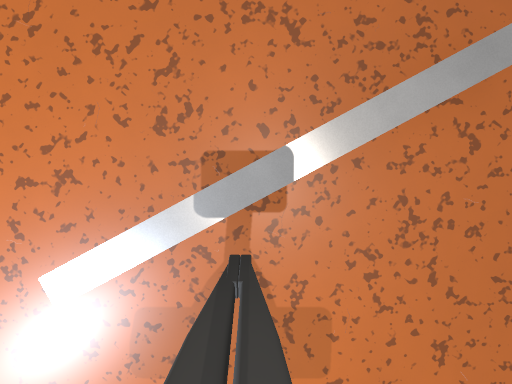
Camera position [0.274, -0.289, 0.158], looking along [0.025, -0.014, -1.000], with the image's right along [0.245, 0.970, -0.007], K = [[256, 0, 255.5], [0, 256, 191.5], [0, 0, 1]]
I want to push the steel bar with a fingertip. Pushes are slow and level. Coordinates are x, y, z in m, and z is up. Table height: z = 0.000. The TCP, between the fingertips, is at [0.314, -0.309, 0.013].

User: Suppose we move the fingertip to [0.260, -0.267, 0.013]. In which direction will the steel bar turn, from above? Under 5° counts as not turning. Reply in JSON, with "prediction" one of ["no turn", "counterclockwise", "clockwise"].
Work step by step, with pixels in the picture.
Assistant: The push goes from [240, 262] to [288, 151].
In the picture, it goes mostly up.
The center of mass is at [276, 170].
The push's line passes through the center of mass.
Pushing up, through the center of mass, slides it with almost no turn.
Answer: {"prediction": "no turn"}

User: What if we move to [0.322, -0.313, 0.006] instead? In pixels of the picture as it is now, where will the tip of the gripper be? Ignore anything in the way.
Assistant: [238, 273]

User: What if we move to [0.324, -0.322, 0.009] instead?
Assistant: [223, 281]

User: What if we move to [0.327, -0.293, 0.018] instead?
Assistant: [273, 280]

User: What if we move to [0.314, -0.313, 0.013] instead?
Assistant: [234, 263]
